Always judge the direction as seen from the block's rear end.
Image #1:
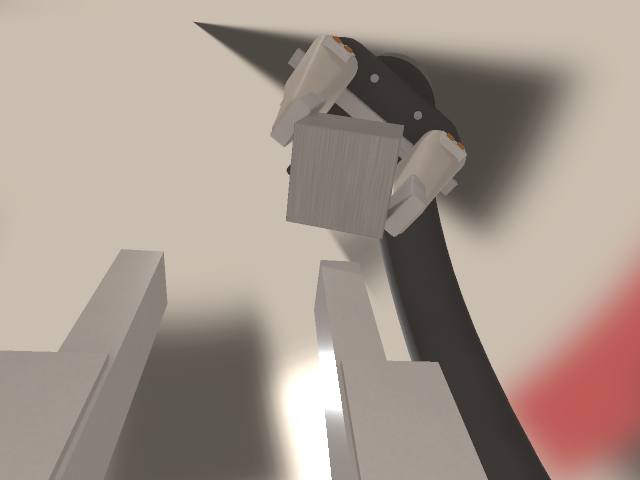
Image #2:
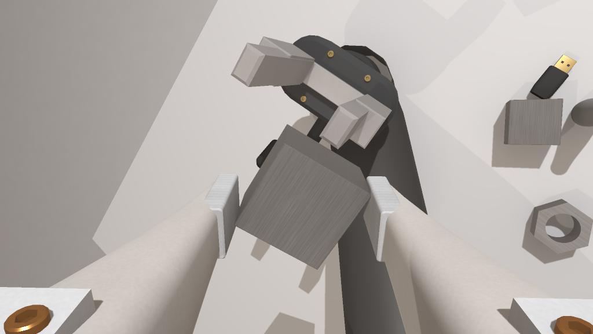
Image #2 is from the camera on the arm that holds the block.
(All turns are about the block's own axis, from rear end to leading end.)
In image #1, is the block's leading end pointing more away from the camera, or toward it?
Toward
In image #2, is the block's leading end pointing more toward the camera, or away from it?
Away
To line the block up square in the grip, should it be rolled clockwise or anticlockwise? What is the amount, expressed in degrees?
31 degrees anticlockwise
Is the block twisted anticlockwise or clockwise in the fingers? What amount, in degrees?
31 degrees clockwise
